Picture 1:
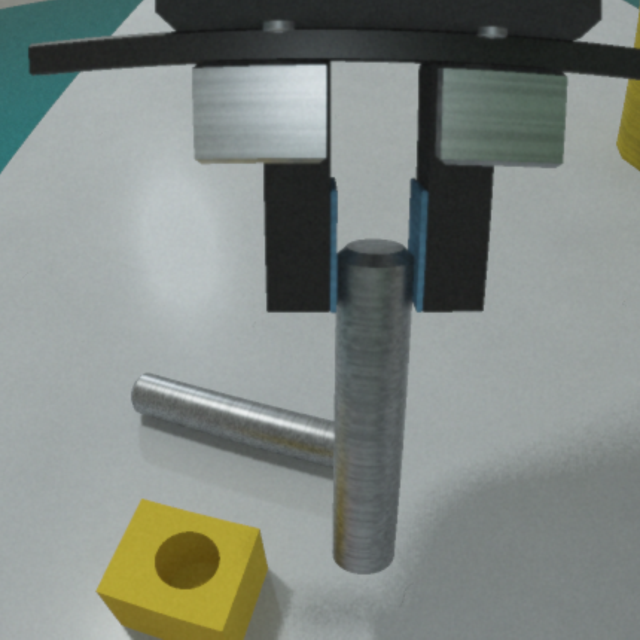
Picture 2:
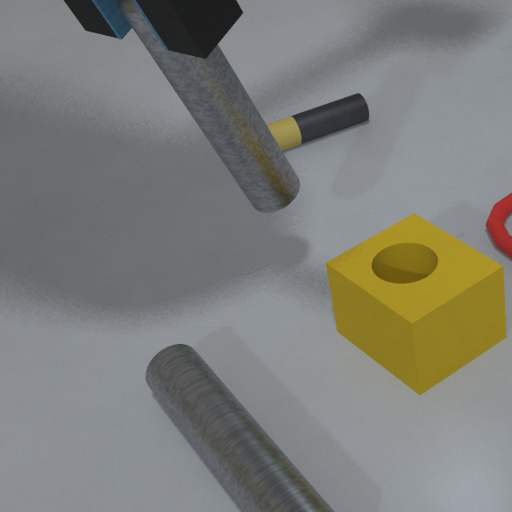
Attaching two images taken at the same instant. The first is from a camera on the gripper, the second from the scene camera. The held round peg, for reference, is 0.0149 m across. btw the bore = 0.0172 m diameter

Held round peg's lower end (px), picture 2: (277, 195)
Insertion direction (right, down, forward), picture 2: [0.11, 0.80, 0.59]
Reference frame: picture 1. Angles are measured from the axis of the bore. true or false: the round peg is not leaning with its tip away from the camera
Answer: true
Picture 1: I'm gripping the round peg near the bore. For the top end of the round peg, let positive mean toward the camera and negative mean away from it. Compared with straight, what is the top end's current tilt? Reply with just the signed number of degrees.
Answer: -19.1
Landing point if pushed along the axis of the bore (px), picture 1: (362, 568)
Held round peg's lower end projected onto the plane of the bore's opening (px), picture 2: (281, 211)
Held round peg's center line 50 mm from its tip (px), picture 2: (197, 69)
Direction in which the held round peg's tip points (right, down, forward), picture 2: [0.32, 0.59, 0.74]
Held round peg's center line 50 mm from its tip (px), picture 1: (371, 378)
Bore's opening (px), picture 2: (404, 262)
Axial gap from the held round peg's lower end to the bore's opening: 5.4 mm
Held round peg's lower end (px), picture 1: (362, 559)
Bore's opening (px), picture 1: (186, 559)
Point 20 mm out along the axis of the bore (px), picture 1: (170, 521)
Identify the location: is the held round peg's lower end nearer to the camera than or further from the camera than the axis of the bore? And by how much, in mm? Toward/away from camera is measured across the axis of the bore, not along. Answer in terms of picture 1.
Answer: Nearer, 11.6 mm
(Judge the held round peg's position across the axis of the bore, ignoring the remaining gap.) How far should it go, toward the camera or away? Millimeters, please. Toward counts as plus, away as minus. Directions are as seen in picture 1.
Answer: -11.6 mm
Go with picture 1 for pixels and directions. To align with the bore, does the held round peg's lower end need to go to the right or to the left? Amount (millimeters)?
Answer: Left, 42.9 mm
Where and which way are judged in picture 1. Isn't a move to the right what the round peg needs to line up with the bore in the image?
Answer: No
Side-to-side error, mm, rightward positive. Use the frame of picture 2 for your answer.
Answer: -30.8 mm
